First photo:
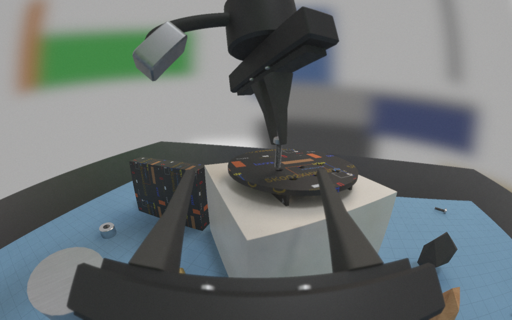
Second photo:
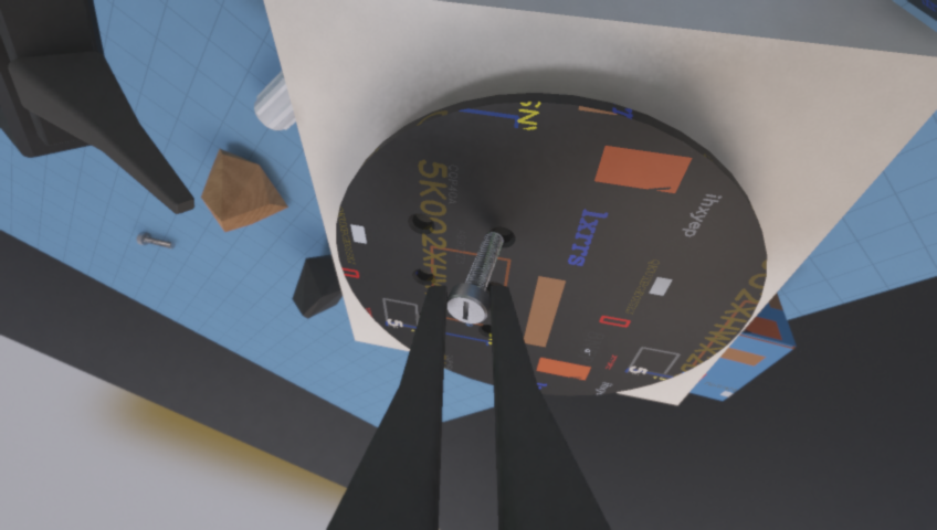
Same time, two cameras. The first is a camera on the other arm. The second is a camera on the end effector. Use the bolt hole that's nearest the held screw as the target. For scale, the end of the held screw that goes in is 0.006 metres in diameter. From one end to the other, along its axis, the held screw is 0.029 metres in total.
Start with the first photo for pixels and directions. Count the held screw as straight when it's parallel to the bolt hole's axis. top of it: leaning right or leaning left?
right
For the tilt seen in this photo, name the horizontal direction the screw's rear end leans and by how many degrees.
Right, 2.5°
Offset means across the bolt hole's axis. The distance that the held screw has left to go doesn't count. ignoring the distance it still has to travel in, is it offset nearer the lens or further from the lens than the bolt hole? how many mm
nearer the lens, 3.0 mm
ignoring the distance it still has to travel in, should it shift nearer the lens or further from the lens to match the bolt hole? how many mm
further from the lens, 3.0 mm
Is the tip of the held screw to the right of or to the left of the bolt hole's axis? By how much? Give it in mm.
Left, 1.5 mm
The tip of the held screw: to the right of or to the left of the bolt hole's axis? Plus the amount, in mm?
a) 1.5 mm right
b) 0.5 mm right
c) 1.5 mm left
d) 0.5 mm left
c
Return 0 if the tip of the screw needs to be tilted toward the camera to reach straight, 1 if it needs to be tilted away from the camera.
0
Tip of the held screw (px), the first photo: (277,166)
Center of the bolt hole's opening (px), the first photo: (278,169)
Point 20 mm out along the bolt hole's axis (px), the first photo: (279,149)
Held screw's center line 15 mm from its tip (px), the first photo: (278,152)
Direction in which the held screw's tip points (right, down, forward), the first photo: [-0.04, 0.93, 0.36]
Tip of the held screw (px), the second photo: (494,238)
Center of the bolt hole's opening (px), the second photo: (501,237)
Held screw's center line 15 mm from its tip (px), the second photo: (480,273)
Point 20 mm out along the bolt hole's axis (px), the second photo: (490,285)
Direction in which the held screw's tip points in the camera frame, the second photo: [0.29, -0.69, 0.66]
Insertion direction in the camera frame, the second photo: [0.20, -0.72, 0.67]
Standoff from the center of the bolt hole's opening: 3.9 mm
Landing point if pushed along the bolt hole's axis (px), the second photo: (496,230)
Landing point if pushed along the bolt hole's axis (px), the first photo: (277,170)
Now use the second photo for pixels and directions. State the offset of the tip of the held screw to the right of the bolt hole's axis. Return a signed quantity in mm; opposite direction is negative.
-2.1
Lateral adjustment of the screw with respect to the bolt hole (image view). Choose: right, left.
Right
